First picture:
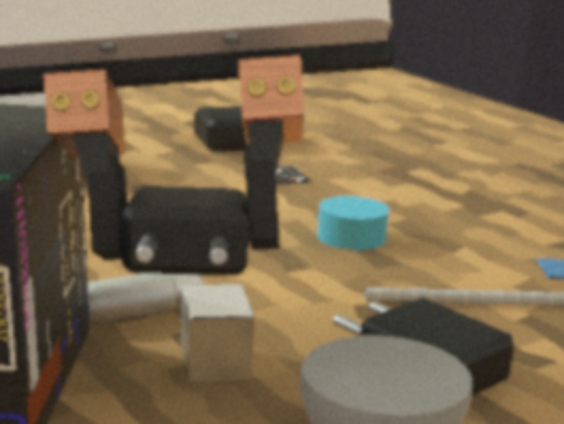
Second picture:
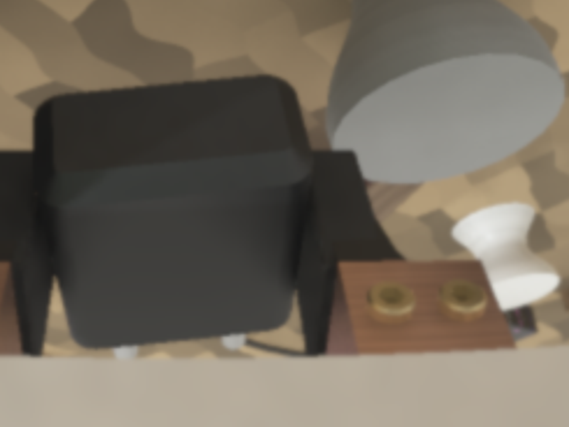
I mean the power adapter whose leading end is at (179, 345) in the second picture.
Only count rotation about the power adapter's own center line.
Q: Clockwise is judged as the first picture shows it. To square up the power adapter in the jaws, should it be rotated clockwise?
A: no
